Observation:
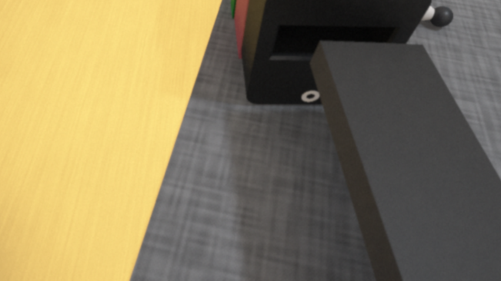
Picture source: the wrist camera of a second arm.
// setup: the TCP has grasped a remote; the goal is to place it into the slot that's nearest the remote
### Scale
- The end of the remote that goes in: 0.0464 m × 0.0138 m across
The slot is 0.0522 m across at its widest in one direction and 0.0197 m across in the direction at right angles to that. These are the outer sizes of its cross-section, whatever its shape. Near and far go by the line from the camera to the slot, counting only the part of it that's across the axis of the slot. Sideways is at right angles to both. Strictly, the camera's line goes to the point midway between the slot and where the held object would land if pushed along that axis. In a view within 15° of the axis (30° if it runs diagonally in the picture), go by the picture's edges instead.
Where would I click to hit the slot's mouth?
(332, 44)
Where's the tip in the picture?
(365, 53)
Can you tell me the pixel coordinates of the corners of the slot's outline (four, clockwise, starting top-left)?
(279, 27), (396, 29), (379, 59), (272, 58)
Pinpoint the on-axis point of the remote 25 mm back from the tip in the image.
(386, 101)
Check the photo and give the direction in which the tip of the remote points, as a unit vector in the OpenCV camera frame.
[-0.09, -0.77, 0.63]
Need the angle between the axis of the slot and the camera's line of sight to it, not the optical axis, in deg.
49
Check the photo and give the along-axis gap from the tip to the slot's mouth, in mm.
9.5
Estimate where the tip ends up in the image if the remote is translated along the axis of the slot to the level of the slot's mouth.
(359, 38)
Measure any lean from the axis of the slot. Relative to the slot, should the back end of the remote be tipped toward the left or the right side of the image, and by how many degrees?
Toward the left side, 2 degrees
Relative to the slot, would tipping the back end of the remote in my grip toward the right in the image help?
No
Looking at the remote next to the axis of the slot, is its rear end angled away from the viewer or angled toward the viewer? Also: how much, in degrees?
1 deg away
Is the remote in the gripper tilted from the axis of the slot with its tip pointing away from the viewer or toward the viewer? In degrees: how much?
1 deg toward
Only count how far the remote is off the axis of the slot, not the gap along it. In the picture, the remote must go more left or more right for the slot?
More left
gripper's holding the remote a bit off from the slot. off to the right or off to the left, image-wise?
to the right
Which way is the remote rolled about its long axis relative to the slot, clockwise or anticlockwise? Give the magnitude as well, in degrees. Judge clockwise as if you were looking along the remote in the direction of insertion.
4 deg clockwise
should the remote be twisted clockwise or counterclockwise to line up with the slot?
counterclockwise
